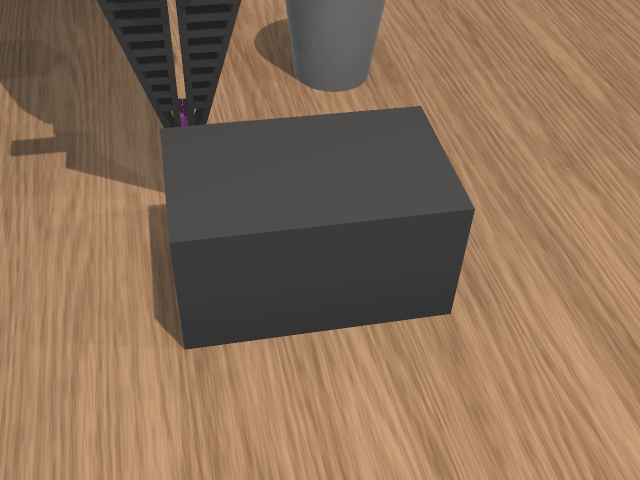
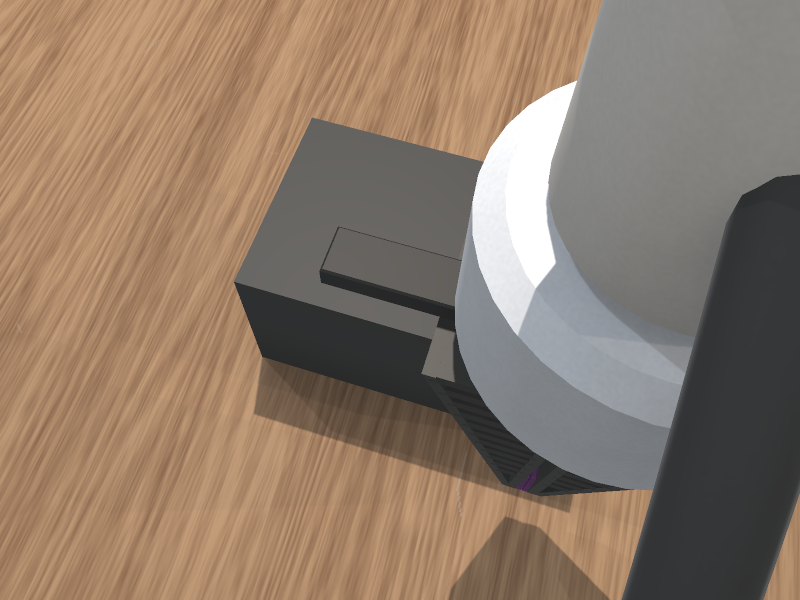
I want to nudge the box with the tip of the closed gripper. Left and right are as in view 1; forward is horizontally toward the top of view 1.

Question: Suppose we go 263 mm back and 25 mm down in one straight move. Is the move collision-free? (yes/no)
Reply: no
